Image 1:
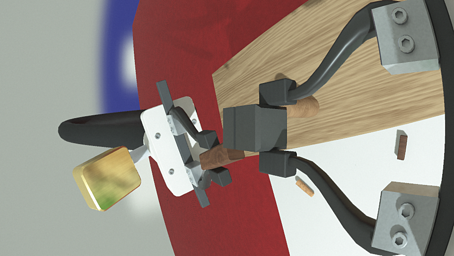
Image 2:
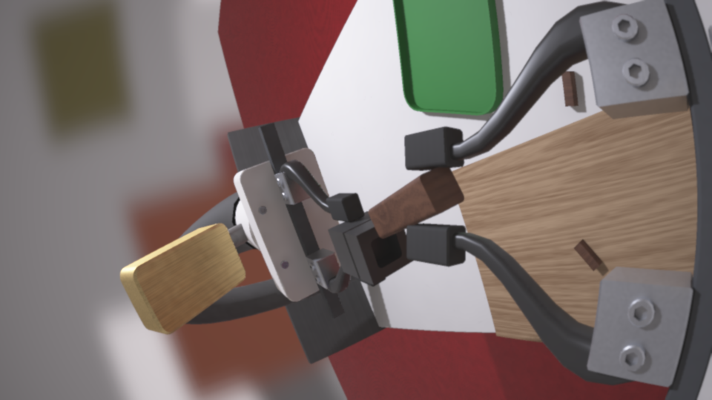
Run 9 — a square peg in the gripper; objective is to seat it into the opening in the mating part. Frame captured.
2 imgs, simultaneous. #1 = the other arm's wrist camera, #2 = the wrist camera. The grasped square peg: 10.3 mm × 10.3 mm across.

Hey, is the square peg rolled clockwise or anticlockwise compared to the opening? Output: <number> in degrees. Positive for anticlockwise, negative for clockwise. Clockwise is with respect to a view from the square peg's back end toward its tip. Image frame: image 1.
-2
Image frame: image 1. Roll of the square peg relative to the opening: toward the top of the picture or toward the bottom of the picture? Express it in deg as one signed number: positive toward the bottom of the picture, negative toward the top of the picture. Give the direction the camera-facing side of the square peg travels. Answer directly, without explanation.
2
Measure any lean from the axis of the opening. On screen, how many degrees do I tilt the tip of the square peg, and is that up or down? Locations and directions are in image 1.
18°, down
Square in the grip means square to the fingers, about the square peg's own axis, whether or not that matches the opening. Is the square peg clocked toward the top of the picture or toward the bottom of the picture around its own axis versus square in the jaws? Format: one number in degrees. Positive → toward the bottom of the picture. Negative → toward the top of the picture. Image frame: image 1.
-19
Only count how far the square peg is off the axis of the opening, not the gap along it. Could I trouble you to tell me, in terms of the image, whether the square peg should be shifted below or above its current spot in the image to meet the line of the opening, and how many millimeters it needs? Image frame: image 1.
Above, 11 mm
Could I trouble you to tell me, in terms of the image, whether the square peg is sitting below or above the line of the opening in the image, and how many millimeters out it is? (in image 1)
Below, 11 mm
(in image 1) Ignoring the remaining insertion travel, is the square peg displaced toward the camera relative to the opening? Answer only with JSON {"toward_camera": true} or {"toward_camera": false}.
{"toward_camera": false}
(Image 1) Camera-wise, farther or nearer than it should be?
Farther
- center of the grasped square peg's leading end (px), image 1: (235, 149)
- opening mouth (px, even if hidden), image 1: (238, 128)
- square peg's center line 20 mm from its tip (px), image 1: (216, 157)
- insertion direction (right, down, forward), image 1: [0.56, 0.00, -0.83]
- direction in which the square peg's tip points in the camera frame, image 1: [0.53, -0.32, -0.79]
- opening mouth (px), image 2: (387, 249)
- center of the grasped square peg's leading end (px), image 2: (386, 218)
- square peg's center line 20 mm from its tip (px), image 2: (419, 201)
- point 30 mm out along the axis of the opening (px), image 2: (449, 263)
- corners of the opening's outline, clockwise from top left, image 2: (369, 241), (394, 228), (403, 255), (379, 269)
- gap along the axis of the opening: 0.004 m
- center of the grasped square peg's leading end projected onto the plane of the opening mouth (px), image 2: (379, 218)
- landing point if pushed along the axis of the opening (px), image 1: (240, 150)
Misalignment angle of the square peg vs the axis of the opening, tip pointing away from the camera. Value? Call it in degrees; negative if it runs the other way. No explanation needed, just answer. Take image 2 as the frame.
10
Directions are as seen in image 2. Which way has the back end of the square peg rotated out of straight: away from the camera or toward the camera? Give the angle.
Toward the camera, 10°
